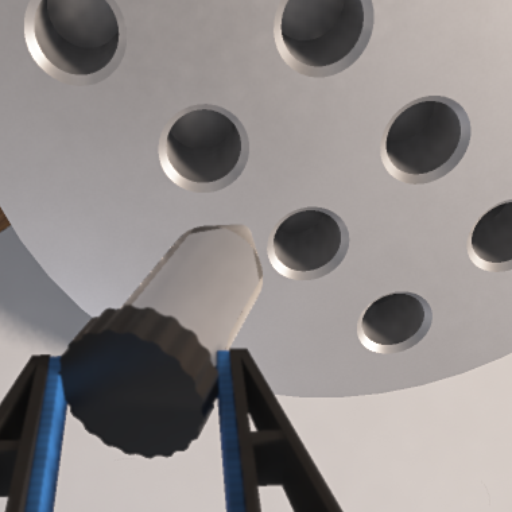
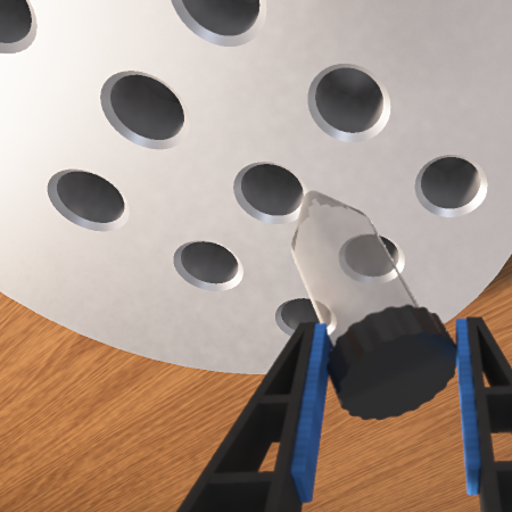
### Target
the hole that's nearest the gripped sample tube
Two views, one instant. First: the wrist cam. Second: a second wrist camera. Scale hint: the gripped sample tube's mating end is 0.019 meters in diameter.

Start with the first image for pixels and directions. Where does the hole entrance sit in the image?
[204, 150]
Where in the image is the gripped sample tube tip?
[240, 234]
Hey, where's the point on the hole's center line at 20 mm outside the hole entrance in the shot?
[207, 182]
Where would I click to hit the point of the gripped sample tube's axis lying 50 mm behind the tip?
[150, 366]
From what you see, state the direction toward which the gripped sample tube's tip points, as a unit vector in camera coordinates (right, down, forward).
[0.31, -0.57, 0.76]
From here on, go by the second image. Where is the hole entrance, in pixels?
[349, 104]
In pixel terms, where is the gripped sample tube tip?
[312, 199]
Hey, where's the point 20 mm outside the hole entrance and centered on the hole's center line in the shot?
[344, 140]
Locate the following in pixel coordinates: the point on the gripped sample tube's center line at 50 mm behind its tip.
[385, 346]
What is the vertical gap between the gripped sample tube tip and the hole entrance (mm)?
46.7 mm
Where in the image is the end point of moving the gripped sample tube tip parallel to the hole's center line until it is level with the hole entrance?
[329, 105]
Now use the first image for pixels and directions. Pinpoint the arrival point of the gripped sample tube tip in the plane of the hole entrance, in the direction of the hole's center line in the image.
[226, 149]
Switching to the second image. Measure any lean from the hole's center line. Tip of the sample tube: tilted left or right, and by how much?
Left by 21°
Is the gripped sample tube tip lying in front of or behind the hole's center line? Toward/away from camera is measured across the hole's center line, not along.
Behind
